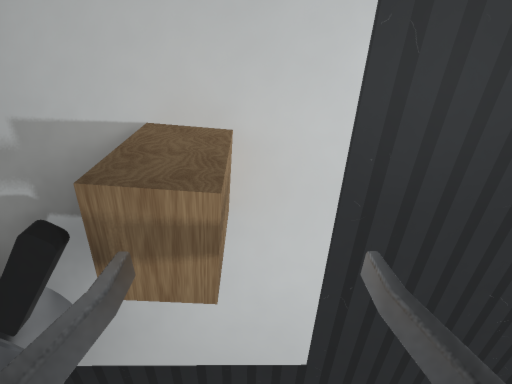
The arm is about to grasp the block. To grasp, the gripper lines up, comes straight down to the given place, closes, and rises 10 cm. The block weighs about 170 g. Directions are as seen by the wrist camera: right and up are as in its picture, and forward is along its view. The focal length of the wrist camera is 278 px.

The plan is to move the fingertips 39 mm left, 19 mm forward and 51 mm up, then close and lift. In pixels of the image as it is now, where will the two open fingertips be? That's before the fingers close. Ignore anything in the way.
(61, 136) and (257, 137)

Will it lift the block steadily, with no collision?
No

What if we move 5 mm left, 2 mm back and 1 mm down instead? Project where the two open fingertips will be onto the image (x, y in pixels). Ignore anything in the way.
(116, 268) and (351, 267)

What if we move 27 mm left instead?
(58, 264) and (290, 264)

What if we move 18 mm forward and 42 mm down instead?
(151, 351) and (347, 349)
